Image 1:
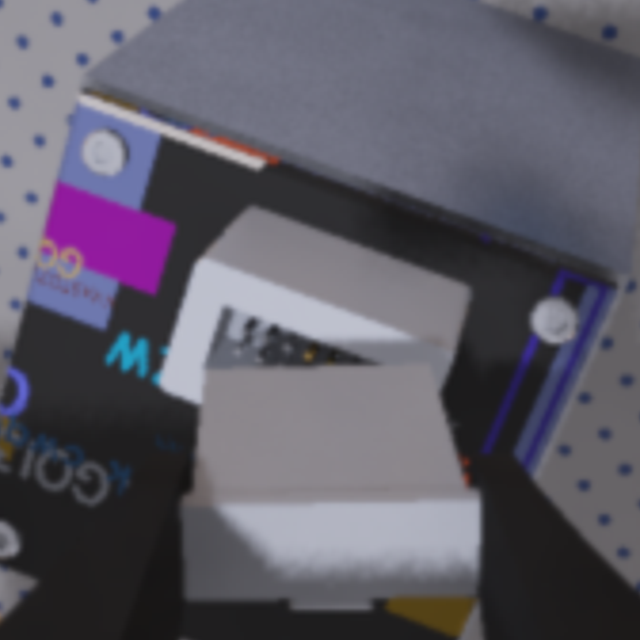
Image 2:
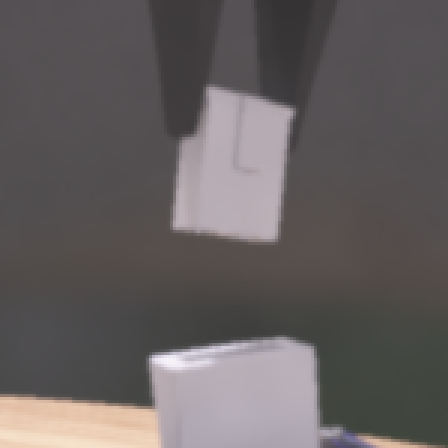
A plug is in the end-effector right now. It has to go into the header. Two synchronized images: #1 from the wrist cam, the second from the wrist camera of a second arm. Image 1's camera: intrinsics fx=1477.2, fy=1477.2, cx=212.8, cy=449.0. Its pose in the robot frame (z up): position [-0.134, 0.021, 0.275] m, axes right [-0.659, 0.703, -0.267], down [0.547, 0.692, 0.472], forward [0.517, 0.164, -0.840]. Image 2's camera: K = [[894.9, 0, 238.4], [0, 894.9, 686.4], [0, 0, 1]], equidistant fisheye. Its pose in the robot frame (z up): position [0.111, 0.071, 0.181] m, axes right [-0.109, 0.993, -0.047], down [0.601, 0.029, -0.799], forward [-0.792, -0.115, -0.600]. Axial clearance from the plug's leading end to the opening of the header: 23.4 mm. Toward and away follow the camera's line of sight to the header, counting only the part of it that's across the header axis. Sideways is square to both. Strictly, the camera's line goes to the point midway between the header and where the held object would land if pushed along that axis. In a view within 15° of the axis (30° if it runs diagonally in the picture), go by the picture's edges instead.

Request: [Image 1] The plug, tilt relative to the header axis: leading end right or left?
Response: left

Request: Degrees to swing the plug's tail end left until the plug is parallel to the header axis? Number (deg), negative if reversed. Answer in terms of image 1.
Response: 11.6

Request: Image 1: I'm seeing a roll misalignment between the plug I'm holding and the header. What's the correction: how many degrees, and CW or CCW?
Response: 19.0° CW

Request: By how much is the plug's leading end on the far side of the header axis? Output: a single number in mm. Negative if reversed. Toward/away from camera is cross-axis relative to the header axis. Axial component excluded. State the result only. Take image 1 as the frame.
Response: -7.5

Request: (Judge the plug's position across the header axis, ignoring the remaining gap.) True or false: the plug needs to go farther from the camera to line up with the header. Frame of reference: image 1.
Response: True
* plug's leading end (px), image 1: [316, 403]
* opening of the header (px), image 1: [302, 370]
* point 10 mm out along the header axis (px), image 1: [284, 403]
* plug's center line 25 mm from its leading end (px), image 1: [328, 528]
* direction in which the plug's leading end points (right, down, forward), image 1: [0.03, -0.41, 0.91]
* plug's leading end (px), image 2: [225, 234]
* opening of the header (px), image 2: [230, 352]
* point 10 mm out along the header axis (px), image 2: [226, 303]
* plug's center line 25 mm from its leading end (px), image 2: [237, 117]
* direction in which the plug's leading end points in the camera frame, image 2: [-0.10, 0.91, 0.41]
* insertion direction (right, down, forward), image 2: [0.08, 0.85, 0.52]
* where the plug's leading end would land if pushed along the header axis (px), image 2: [235, 345]
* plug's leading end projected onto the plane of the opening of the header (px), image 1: [355, 324]

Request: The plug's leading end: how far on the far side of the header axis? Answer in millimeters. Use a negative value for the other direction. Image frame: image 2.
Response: 8.0
